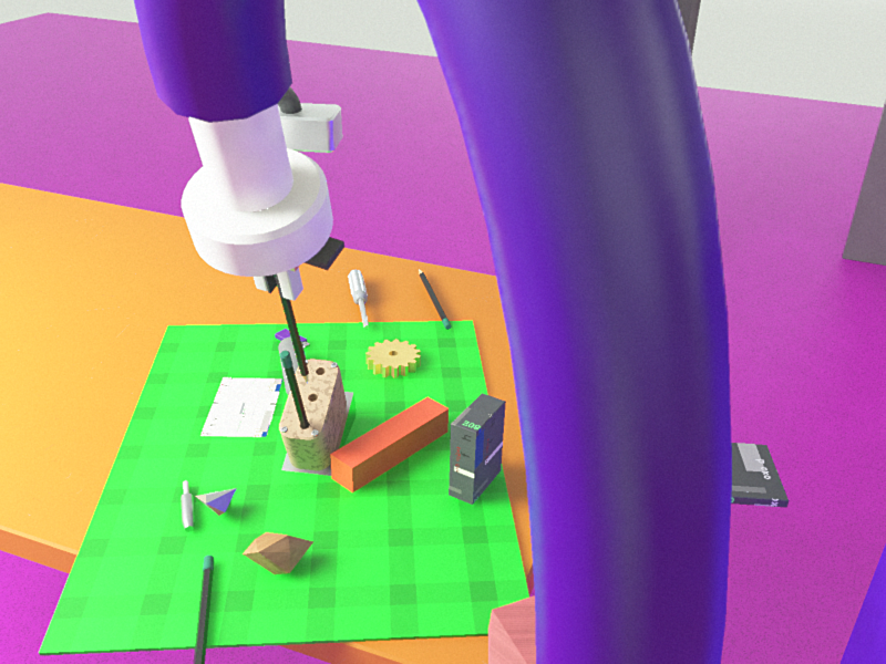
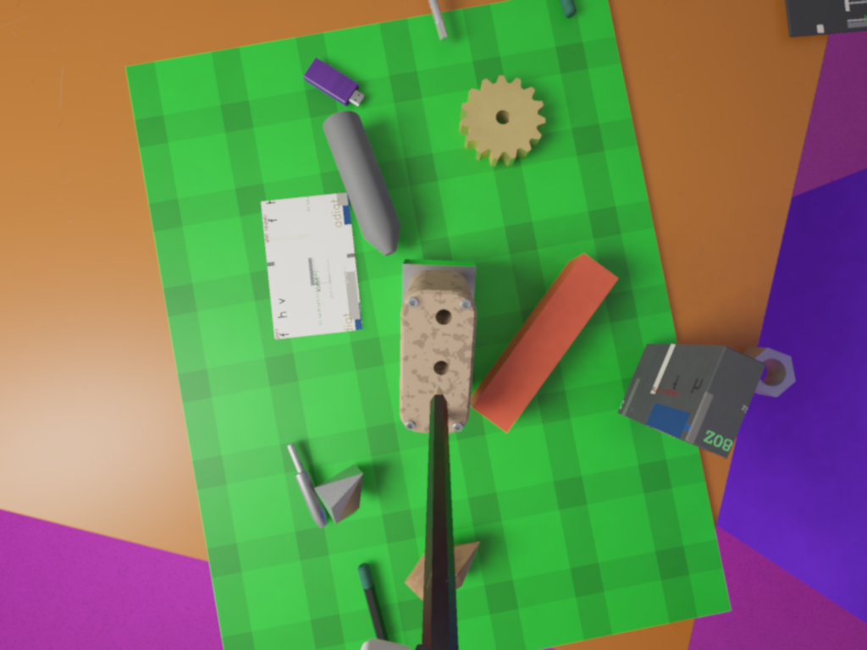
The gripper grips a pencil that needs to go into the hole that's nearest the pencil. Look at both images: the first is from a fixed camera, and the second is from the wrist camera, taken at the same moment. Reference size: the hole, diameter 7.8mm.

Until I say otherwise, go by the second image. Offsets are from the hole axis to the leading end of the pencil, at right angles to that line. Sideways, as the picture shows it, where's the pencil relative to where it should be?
Too far left
